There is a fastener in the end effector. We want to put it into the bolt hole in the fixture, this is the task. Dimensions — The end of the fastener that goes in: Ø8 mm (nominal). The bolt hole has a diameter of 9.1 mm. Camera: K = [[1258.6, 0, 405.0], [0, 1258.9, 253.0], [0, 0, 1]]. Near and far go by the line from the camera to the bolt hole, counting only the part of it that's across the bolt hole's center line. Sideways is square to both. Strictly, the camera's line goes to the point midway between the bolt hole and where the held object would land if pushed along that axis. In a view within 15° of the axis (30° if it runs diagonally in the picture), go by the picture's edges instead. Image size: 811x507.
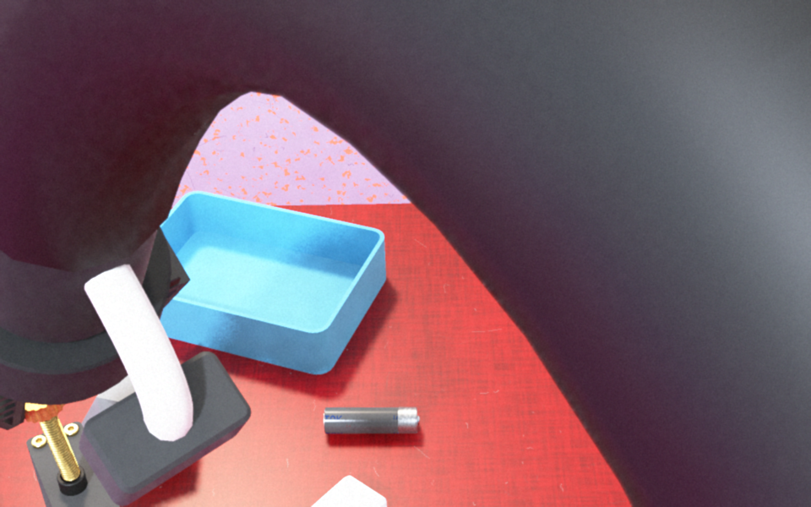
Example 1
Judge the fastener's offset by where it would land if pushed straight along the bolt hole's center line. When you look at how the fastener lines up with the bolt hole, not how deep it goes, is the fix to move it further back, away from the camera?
Yes

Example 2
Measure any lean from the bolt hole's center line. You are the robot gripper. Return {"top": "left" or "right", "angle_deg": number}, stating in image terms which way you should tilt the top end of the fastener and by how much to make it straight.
{"top": "right", "angle_deg": 5}

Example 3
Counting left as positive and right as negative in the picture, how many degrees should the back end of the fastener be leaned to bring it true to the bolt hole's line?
-5°
